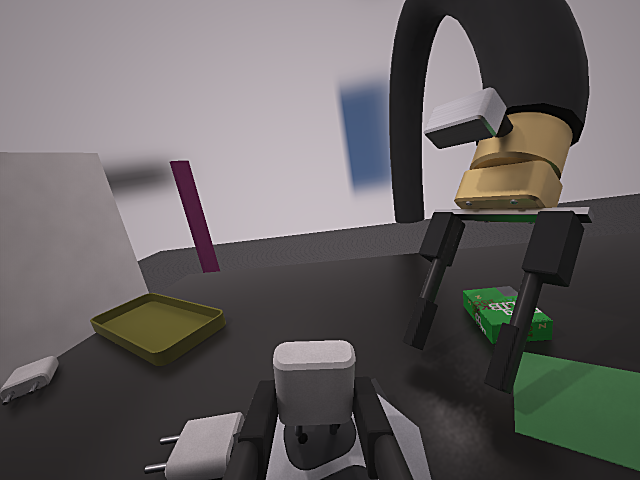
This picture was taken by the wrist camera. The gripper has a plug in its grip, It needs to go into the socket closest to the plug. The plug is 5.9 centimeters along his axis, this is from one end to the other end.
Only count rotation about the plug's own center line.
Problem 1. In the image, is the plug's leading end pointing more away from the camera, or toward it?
Away
